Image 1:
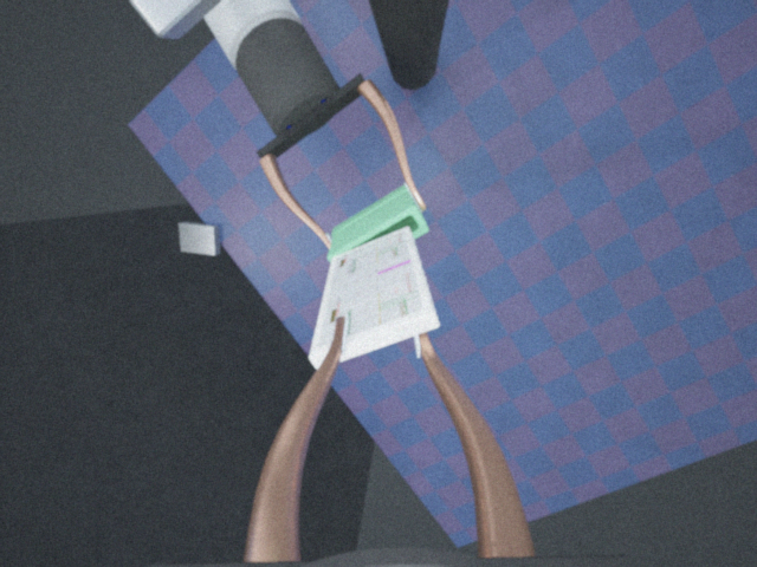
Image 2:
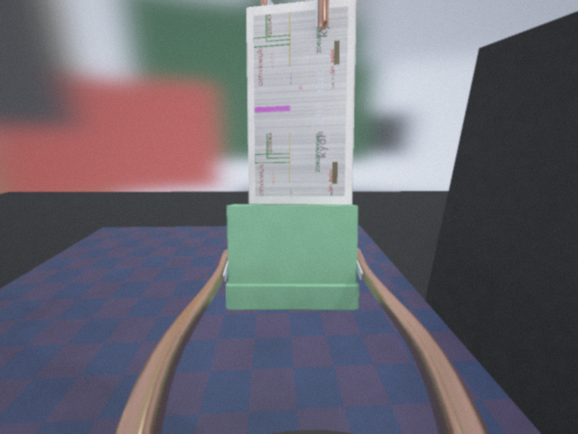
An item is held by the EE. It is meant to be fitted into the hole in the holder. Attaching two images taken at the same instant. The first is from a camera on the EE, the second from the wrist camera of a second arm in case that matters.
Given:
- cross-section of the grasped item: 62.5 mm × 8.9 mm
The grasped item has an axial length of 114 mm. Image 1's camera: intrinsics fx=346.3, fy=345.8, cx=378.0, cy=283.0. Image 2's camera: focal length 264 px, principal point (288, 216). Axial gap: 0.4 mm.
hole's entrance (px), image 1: (377, 244)
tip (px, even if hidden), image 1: (371, 247)
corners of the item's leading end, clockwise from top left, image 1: (332, 257), (408, 226), (412, 236), (337, 266)
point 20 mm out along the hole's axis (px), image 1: (377, 254)
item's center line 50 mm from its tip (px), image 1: (372, 278)
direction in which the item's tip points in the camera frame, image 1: [-0.02, -0.48, 0.88]
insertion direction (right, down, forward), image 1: [-0.02, -0.48, 0.88]
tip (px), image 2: (299, 204)
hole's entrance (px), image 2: (292, 205)
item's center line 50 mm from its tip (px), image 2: (299, 120)
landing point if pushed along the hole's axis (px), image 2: (299, 205)
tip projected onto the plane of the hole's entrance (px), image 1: (371, 246)
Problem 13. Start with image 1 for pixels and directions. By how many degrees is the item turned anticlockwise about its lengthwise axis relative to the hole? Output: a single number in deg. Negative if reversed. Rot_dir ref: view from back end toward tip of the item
-8
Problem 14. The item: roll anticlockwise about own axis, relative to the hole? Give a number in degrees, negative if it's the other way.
-8
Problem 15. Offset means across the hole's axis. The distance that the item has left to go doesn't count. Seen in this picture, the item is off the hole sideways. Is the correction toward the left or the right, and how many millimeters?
Toward the right, 4.0 mm
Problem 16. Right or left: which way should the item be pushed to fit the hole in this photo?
It should be pushed to the right.
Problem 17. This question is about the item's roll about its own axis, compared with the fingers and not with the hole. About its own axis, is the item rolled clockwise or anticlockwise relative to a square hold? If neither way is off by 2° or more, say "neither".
anticlockwise
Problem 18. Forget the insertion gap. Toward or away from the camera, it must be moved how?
Toward the camera
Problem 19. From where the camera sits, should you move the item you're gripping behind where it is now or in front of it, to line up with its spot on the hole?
In front
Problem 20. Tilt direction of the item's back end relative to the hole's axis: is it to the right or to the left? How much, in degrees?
0°
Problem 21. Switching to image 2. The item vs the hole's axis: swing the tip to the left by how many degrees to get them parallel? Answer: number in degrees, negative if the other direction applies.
0
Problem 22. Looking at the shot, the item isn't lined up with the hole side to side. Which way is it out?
Right
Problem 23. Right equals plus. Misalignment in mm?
4.5 mm
